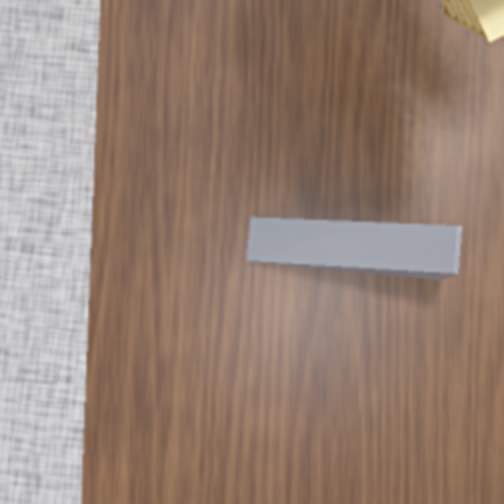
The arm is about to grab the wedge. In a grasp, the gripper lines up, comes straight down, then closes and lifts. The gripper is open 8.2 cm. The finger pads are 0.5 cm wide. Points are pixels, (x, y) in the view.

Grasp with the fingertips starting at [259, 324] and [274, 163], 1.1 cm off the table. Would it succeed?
No
